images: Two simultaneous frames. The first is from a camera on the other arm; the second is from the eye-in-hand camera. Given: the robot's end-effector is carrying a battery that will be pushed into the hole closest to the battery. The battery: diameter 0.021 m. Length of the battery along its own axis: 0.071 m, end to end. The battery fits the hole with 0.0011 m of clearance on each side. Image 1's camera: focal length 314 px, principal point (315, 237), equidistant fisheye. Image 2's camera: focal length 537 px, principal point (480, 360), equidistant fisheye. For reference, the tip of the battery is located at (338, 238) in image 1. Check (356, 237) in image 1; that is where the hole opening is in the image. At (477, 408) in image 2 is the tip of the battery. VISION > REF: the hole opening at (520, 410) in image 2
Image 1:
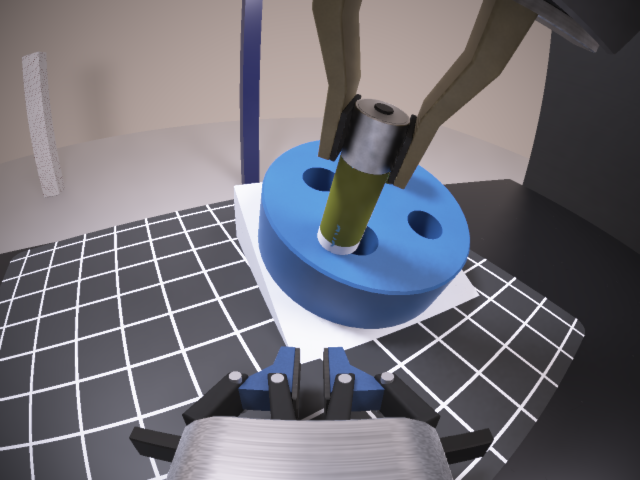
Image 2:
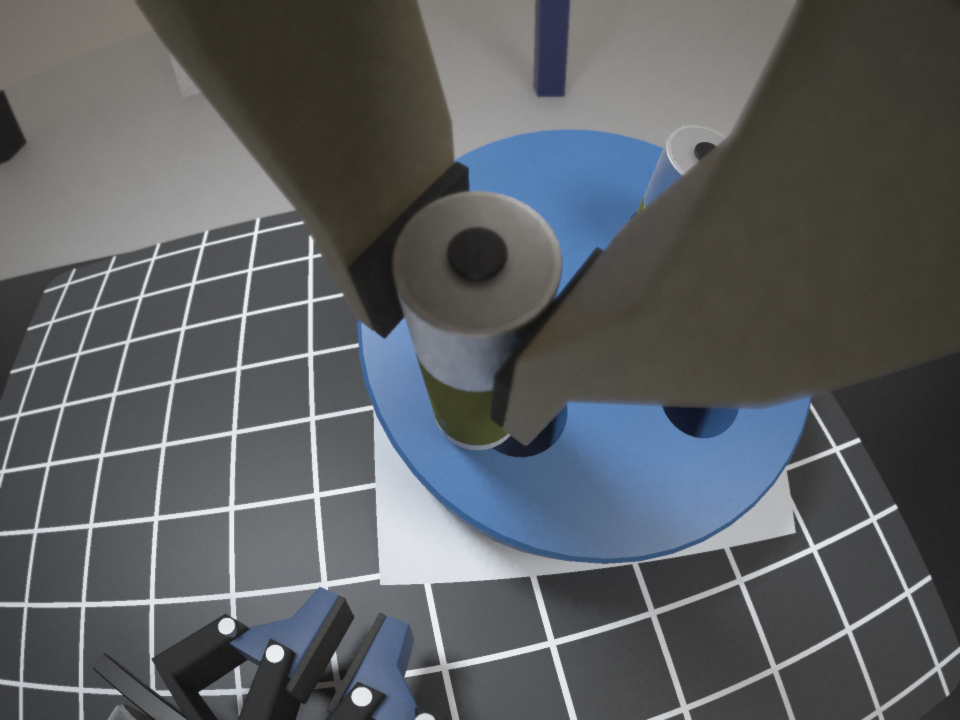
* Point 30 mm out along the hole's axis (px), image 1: (375, 193)
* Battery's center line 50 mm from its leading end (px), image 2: (477, 323)
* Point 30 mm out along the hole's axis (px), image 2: (531, 370)
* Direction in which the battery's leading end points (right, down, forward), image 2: [0.00, 0.35, 0.94]
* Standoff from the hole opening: 0.2 mm
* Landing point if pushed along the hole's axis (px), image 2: (477, 408)
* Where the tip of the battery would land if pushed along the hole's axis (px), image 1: (337, 239)
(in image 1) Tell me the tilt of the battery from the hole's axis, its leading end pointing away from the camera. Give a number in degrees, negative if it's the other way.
0
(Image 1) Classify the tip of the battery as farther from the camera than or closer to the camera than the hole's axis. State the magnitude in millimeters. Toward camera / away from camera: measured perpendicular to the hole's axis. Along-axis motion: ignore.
Closer, 6.0 mm
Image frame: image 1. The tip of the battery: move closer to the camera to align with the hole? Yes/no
No
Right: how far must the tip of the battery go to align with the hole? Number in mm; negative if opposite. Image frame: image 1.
8.6
